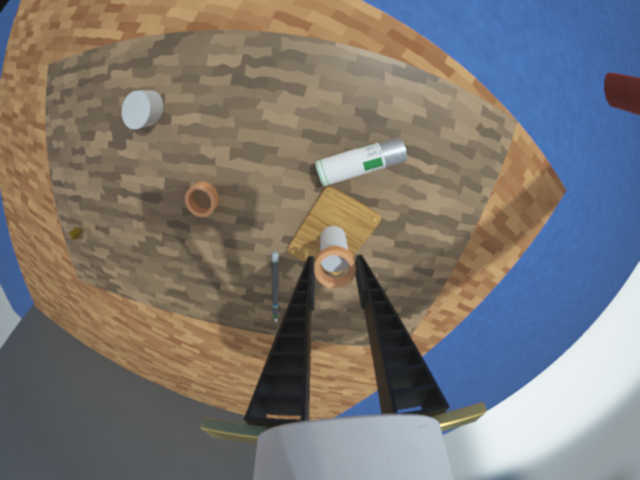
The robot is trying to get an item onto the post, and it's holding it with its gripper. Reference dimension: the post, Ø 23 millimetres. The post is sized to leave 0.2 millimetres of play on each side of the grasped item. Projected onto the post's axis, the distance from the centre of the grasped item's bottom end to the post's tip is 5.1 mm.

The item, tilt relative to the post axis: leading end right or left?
right

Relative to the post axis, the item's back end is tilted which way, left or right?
left

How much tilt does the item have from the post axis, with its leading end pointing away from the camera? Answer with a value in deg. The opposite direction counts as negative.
12

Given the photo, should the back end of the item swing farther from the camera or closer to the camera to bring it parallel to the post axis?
farther
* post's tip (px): (335, 260)
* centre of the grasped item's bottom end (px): (335, 264)
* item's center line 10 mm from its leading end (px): (334, 269)
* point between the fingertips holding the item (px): (335, 265)
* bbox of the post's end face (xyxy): [320, 248, 349, 272]
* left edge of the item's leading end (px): (315, 265)
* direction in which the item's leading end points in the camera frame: [0.08, -0.35, 0.94]
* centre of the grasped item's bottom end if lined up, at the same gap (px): (335, 264)
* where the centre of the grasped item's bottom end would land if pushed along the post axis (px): (335, 260)
